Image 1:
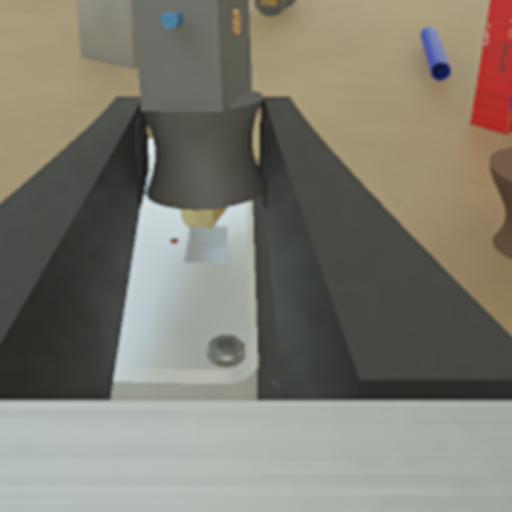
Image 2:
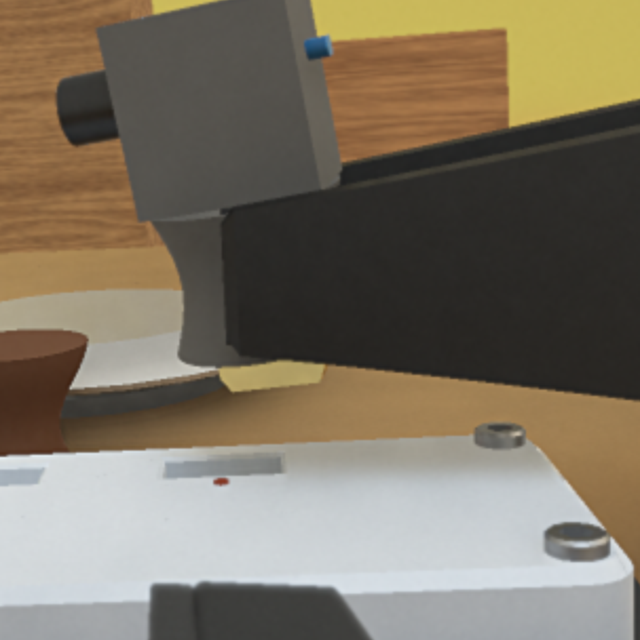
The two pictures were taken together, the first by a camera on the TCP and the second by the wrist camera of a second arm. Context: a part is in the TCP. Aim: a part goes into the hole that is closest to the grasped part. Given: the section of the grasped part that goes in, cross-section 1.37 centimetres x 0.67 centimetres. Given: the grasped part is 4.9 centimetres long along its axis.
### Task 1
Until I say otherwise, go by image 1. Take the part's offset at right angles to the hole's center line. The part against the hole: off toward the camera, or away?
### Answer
toward the camera
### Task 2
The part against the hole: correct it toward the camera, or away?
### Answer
away
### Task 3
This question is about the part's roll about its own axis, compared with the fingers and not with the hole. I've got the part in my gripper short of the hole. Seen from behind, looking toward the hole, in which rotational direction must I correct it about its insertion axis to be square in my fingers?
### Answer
Counter-clockwise
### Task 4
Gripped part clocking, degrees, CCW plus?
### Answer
-16°
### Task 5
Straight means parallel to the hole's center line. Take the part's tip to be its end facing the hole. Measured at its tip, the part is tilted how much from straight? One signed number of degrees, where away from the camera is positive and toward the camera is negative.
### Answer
-8°
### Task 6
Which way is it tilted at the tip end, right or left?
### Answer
right
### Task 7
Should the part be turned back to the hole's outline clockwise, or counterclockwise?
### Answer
counterclockwise
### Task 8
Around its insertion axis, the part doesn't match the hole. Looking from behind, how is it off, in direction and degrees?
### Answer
Clockwise by 14°
